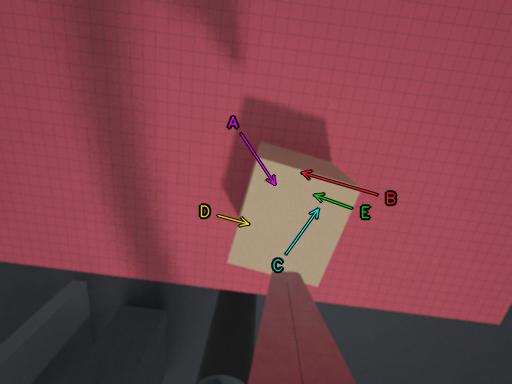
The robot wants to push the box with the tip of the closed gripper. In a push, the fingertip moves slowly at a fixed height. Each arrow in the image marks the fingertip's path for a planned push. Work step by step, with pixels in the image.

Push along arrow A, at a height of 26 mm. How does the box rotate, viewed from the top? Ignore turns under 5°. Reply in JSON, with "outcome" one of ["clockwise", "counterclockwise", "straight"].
Center of mass: (286, 206)
Path: (241, 133) to (274, 184)
The line of the push goes through the center of mass.
The fingertip meets that side 40° from head-on, so it slides along it, and the force ends up left of the center of mass.
That turns it clockwise.
Answer: {"outcome": "clockwise"}
